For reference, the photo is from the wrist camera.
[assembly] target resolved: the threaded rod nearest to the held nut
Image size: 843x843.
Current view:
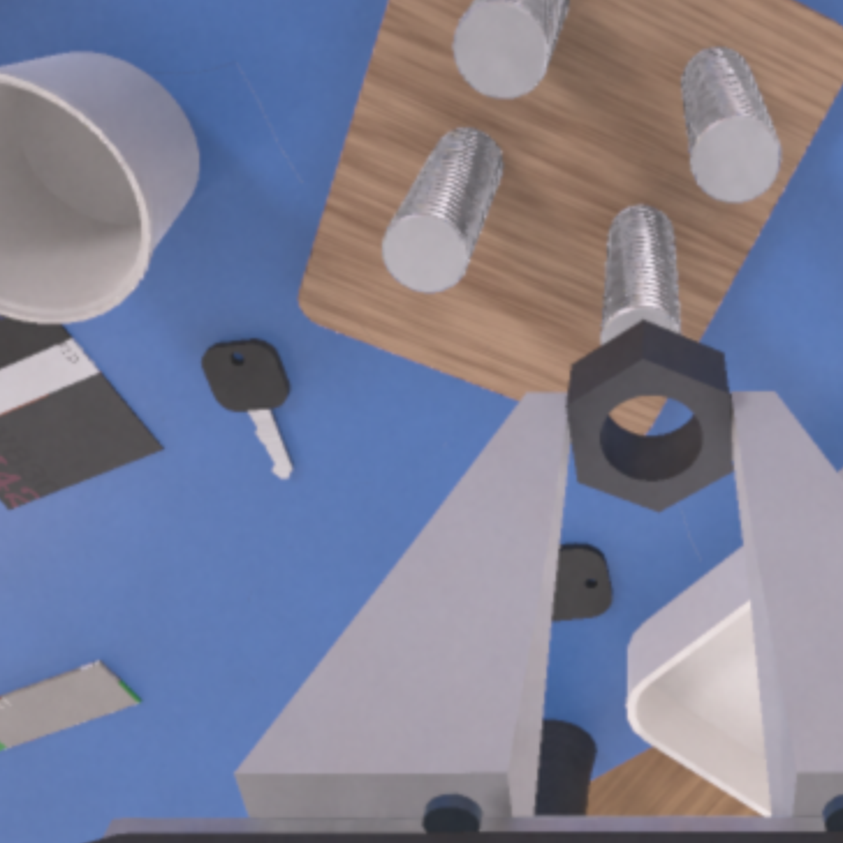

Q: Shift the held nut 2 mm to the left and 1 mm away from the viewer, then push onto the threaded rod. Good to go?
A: Yes. It's already straight, so go ahead.
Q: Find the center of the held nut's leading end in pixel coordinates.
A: (651, 395)
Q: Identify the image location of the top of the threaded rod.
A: (641, 343)
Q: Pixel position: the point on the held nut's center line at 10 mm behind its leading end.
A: (651, 427)
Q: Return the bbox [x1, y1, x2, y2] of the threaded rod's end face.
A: [602, 309, 678, 376]
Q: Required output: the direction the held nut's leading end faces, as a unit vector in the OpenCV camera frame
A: [0.00, -0.52, 0.85]
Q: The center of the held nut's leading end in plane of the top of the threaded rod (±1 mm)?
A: No
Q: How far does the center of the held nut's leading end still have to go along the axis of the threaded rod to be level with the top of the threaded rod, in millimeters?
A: 21 mm
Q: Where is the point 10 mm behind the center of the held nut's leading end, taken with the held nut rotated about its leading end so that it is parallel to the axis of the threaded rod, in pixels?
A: (651, 427)
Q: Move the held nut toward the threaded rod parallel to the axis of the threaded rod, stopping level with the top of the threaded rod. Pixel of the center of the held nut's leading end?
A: (650, 336)
